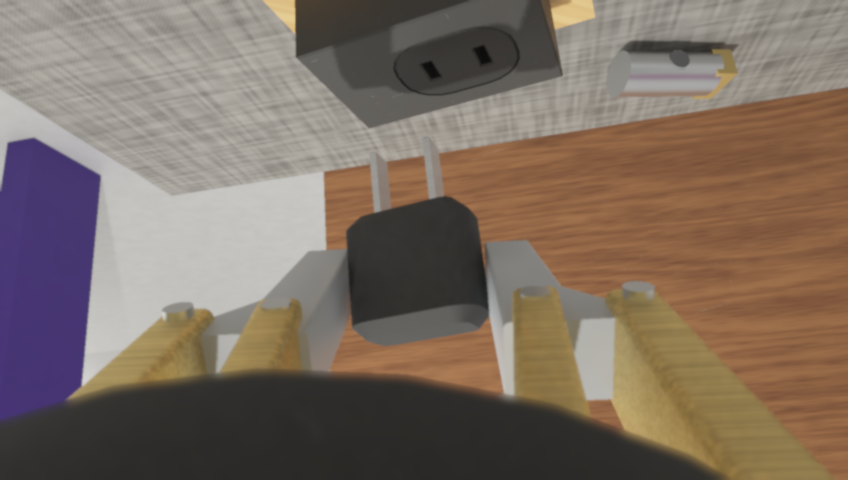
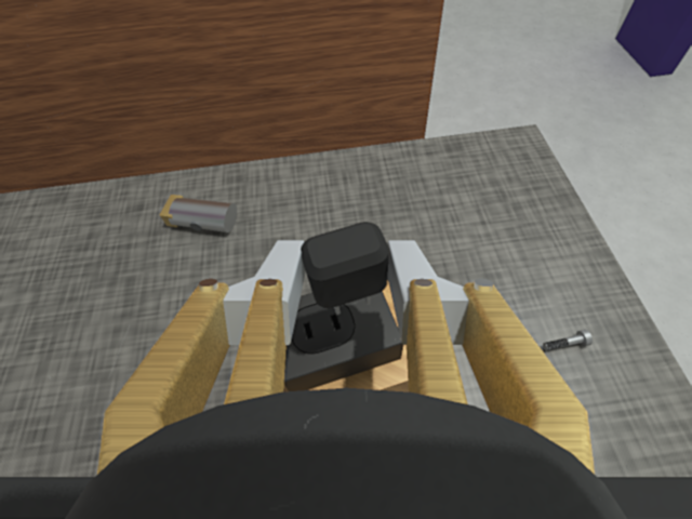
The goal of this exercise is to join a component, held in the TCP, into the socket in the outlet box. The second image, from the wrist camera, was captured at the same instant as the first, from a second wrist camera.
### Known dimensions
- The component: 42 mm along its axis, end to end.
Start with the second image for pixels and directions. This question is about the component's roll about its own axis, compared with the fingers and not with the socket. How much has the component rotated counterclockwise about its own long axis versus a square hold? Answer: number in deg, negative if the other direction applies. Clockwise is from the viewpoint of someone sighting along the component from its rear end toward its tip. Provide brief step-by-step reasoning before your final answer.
Across its tip, its midline runs from (334, 308) to (368, 297)
Square in the fingers, that would run from (333, 303) to (369, 302)
So it's rolled about 17° counterclockwise
Final answer: 17
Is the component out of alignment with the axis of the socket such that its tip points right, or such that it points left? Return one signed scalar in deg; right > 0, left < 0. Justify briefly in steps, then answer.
Tip at (351, 302)
30 mm back along its center line: (346, 264)
If it were straight, that would be at (348, 262)
The difference has a component of 2.4 px left
At about 2.95 px/mm, that's 2.4 / 2.95 = 0.8 mm
Its rear end leans asin(0.8 / 30) = 2° that way, so its tip points right
Final answer: 2
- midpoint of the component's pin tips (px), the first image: (403, 149)
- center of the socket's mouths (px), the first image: (456, 64)
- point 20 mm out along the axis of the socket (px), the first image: (465, 140)
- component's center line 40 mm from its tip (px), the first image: (422, 324)
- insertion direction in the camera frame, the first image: [-0.08, -0.95, 0.31]
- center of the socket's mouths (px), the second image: (321, 325)
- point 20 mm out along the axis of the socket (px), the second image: (316, 305)
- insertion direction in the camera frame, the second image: [0.05, 0.54, 0.84]
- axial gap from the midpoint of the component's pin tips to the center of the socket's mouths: 20.1 mm
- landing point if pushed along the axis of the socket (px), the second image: (353, 323)
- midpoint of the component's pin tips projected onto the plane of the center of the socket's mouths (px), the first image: (397, 72)
